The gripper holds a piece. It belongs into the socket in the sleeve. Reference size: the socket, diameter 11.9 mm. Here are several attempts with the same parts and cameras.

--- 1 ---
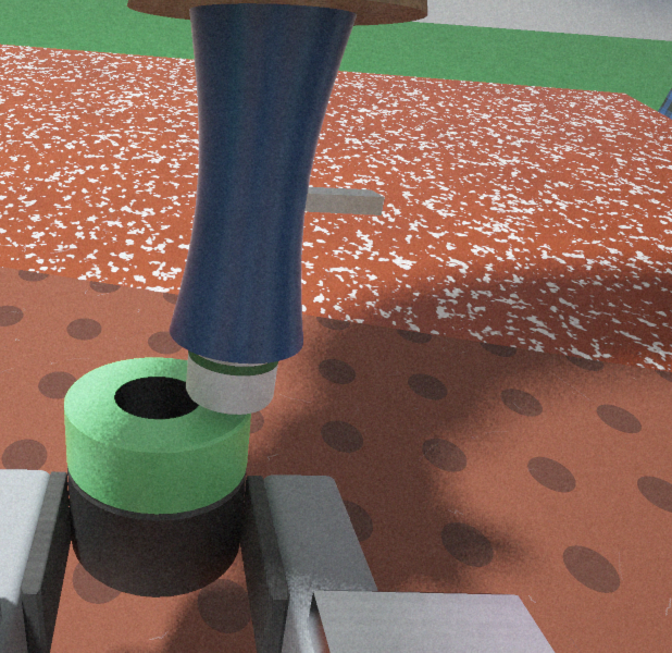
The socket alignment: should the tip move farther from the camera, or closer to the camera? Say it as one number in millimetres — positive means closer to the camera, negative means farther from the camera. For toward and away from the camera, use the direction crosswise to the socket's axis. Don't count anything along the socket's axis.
-3.0
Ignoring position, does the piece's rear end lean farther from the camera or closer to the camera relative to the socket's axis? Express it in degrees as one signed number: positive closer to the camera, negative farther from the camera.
1
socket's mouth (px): (157, 396)

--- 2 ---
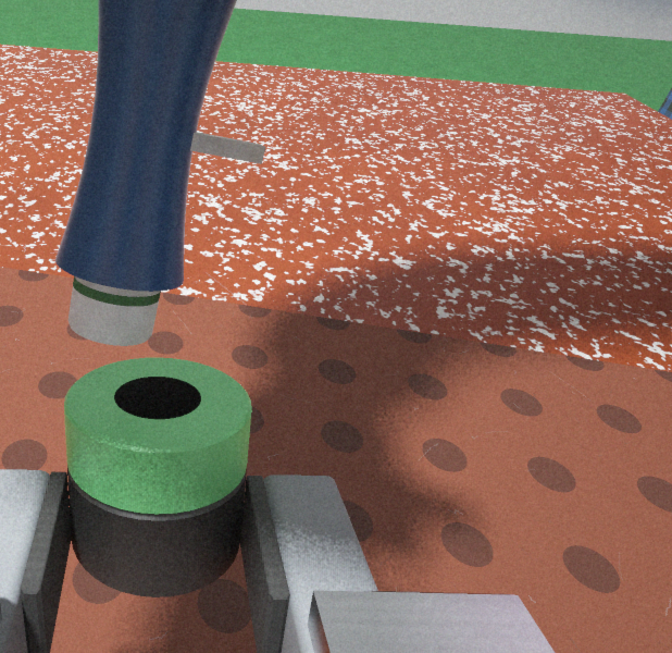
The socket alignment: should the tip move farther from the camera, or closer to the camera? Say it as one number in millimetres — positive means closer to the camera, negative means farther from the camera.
1.2
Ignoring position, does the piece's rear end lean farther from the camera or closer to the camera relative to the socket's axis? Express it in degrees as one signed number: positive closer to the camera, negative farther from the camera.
-1
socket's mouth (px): (157, 396)

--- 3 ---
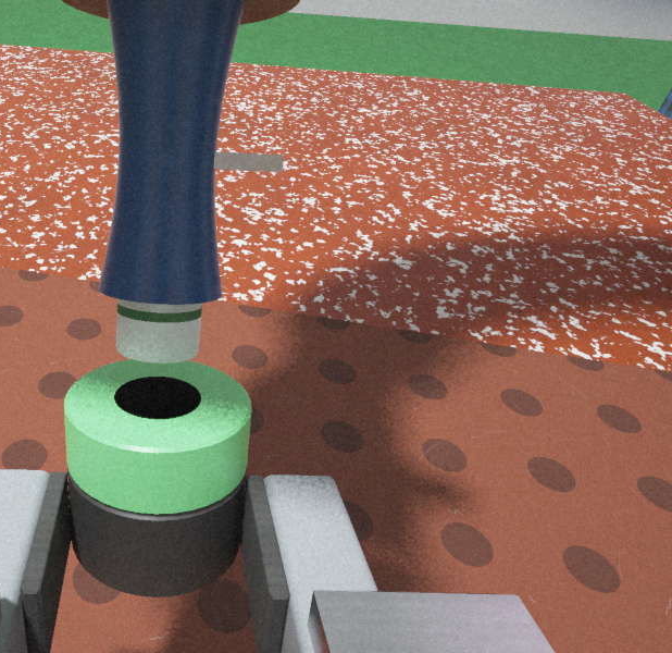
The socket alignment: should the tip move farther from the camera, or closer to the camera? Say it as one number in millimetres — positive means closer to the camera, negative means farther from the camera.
1.9
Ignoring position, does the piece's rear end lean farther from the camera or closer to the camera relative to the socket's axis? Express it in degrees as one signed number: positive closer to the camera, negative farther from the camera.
-8
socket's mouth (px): (157, 396)

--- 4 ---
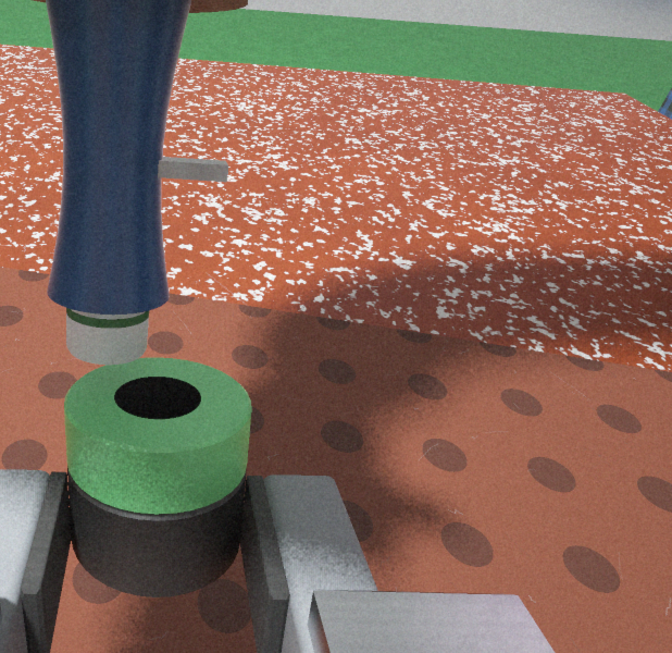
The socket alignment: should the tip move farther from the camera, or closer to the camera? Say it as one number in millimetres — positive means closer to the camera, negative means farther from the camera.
4.8
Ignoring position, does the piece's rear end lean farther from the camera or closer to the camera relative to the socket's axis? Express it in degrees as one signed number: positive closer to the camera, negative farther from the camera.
0
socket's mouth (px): (157, 396)

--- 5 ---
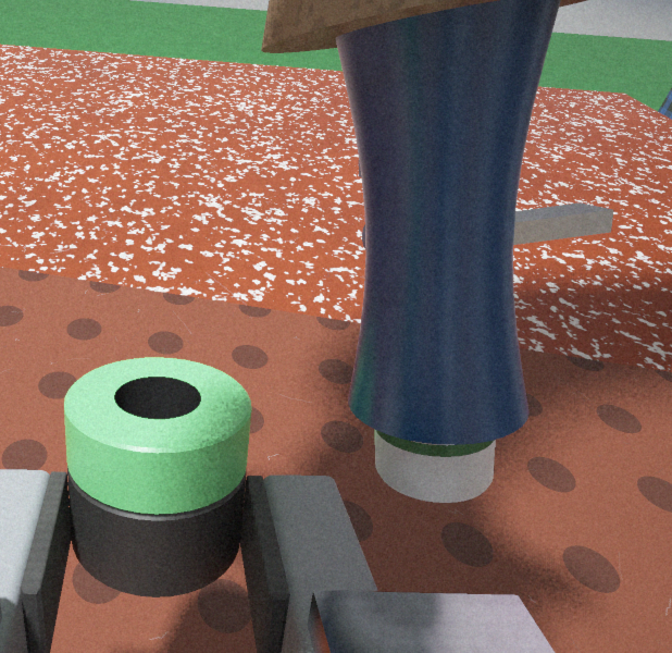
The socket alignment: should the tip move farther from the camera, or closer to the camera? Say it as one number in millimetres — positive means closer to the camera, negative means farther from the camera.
-11.0
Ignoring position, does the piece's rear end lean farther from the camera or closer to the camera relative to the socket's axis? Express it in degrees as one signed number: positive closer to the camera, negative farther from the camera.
-1
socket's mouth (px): (157, 396)

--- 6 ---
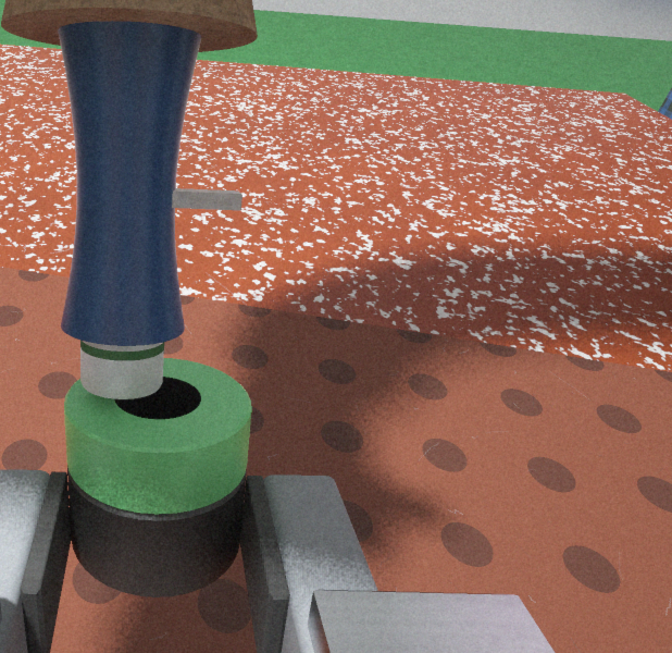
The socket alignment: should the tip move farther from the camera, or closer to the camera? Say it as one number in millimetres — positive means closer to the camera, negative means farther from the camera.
1.1
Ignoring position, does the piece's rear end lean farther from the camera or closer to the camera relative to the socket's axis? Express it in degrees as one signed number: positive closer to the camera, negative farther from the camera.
-5
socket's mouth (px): (157, 396)

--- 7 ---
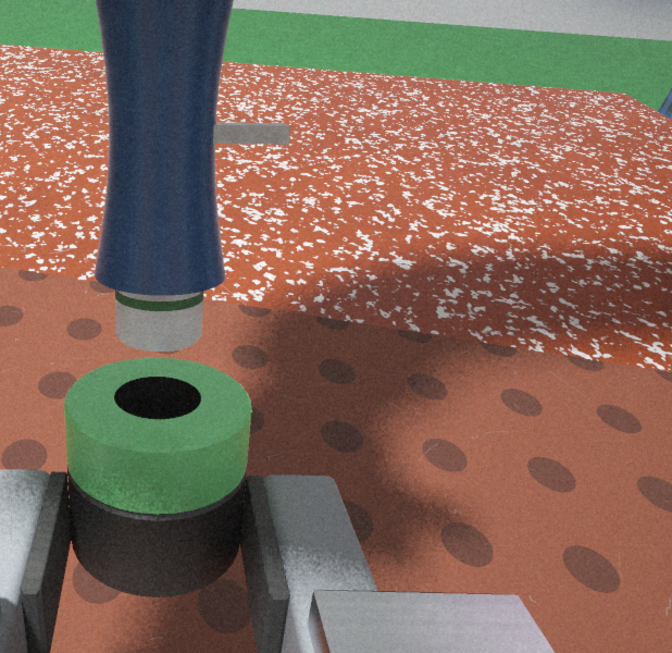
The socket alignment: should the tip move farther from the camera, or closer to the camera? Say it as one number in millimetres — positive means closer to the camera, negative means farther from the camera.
0.0
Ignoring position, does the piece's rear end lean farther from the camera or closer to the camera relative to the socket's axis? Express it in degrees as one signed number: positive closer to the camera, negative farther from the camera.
0
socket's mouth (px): (157, 396)

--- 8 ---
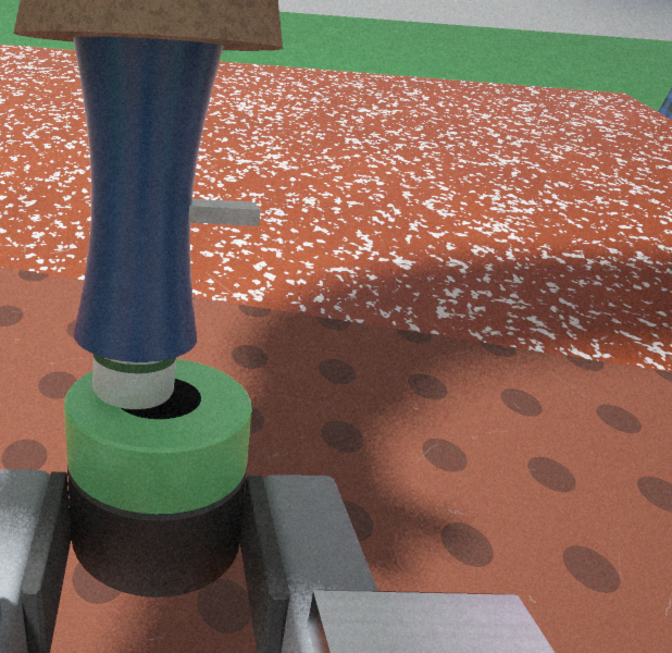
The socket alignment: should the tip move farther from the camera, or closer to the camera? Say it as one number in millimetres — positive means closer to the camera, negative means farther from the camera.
1.4
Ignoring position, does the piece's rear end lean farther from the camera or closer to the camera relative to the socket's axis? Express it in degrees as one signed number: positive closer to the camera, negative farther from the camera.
1
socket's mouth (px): (157, 396)
